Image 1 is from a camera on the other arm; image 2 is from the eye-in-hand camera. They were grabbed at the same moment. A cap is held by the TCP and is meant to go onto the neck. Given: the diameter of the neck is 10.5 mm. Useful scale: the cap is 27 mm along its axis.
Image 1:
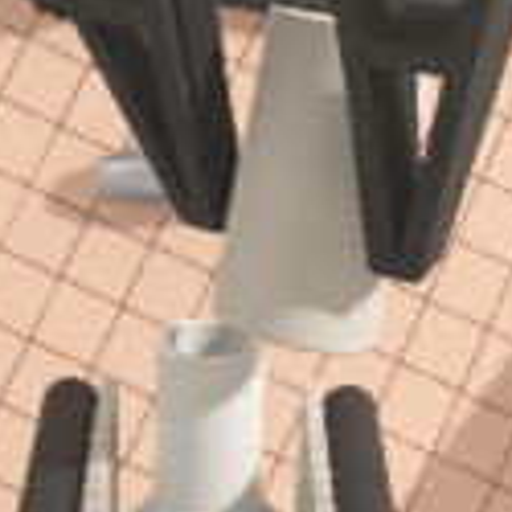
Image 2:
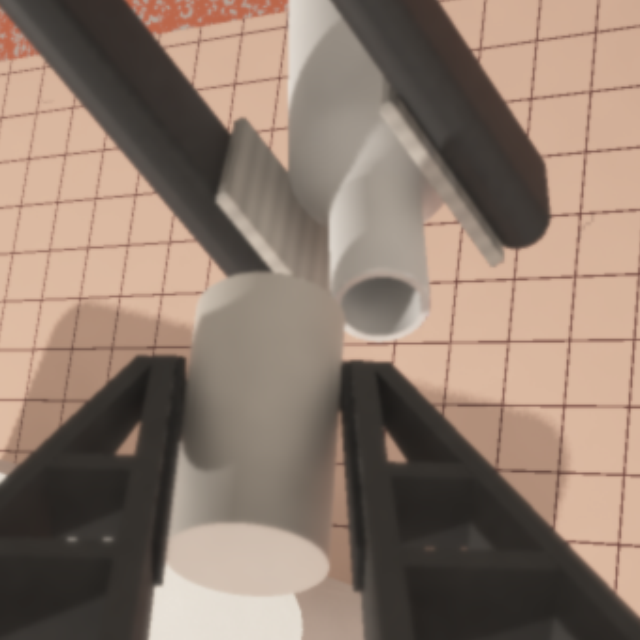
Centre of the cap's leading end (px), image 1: (292, 326)
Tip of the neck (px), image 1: (210, 338)
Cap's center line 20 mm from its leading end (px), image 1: (338, 107)
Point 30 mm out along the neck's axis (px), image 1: (217, 32)
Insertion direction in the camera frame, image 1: [-0.03, 0.96, 0.29]
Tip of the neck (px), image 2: (381, 307)
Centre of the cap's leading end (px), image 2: (270, 314)
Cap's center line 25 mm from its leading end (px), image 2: (248, 537)
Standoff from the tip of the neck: 5 mm
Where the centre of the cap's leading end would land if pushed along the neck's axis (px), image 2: (271, 279)
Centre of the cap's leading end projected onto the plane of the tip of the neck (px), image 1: (289, 382)
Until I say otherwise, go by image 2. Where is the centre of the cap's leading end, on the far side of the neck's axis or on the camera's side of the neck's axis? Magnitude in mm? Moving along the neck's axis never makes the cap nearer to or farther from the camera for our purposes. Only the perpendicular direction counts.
Camera's side, 4 mm
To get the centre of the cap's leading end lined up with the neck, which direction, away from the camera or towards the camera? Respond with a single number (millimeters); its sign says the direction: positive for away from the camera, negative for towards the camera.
4
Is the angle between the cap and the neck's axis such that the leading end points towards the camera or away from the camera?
Towards
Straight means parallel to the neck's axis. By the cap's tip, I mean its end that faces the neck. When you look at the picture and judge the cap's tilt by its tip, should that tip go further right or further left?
The tip should go further left.
